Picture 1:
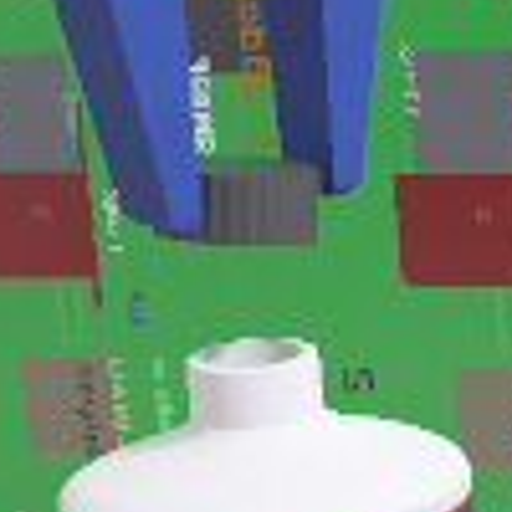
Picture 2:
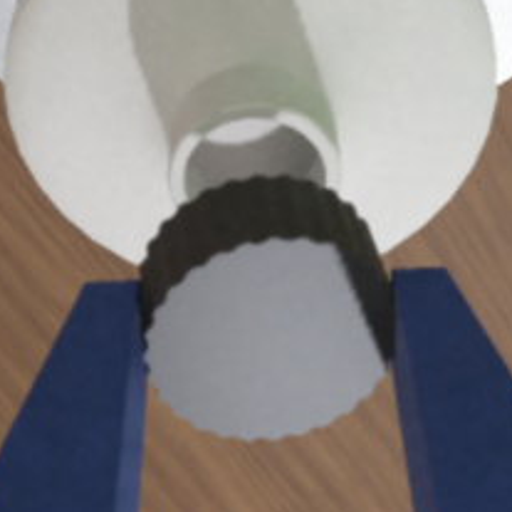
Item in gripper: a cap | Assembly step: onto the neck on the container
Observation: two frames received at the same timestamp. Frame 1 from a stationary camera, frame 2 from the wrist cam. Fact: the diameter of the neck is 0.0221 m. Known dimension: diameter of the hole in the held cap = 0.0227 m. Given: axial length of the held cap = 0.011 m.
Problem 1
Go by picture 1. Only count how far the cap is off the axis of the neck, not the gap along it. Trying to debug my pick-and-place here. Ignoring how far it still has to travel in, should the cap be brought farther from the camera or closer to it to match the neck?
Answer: Closer
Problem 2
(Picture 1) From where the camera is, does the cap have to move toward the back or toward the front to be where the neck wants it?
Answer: front
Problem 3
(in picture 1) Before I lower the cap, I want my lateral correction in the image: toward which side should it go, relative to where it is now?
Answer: The right.
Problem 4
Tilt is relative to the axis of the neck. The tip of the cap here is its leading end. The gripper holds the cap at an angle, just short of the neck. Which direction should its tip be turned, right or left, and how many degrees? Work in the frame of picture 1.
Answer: Right, 6 degrees
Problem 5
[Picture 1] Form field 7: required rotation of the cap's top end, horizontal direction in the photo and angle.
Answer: Left, 6°
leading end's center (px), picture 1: [235, 234]
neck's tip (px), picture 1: [251, 354]
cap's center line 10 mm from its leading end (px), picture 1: [236, 172]
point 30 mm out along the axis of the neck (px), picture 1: [234, 174]
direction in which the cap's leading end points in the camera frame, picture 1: [-0.03, 0.95, 0.30]
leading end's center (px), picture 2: [258, 274]
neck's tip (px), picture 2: [254, 180]
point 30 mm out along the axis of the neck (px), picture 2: [260, 345]
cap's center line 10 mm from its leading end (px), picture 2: [272, 336]
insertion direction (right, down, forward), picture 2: [-0.02, -0.43, 0.90]
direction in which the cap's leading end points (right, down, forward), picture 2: [-0.14, -0.43, 0.89]
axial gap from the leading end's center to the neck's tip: 20 mm
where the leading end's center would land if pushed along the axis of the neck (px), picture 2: [255, 171]
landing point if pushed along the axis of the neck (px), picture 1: [247, 353]
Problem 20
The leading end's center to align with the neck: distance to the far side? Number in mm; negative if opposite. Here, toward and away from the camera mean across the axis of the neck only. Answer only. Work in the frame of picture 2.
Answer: 1
